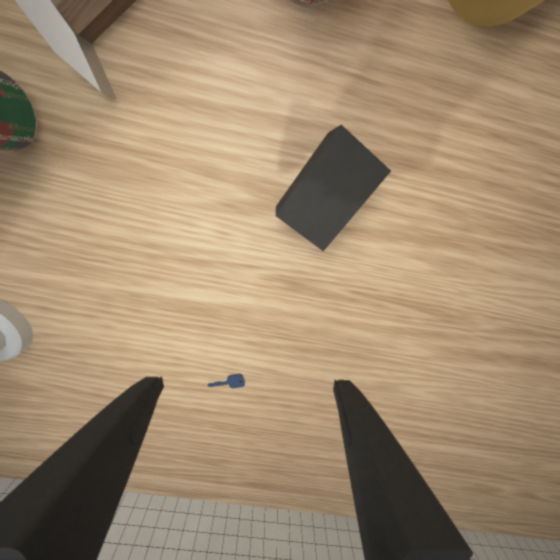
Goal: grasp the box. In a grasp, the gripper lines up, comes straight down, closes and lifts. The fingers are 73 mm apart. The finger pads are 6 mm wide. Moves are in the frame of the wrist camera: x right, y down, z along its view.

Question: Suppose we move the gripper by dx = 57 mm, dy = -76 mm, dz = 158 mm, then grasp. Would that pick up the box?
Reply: No

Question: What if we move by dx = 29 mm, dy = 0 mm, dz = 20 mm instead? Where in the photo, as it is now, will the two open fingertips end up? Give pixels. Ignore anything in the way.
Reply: (239, 365) and (381, 368)

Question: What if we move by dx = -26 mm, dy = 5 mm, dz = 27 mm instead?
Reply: (138, 371) and (275, 373)

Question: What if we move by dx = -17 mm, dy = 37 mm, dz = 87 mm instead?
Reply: (193, 383) and (288, 385)

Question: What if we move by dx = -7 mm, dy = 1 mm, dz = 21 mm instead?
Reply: (168, 366) and (311, 368)

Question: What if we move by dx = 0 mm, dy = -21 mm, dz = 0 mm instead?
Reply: (163, 333) and (333, 337)

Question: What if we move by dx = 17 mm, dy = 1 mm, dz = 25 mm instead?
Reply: (216, 364) and (354, 367)

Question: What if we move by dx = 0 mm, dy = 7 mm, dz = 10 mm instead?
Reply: (173, 388) and (329, 391)

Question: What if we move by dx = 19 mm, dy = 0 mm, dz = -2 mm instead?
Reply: (205, 383) and (379, 386)
